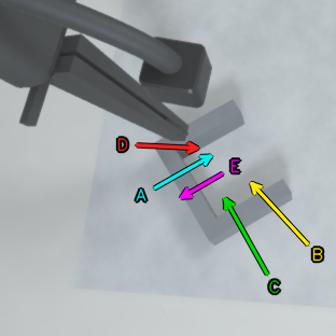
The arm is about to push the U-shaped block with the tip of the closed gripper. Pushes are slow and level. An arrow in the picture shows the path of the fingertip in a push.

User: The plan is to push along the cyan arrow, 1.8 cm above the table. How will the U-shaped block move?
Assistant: It slides, and turns clockwise by about 30° (seen from above).
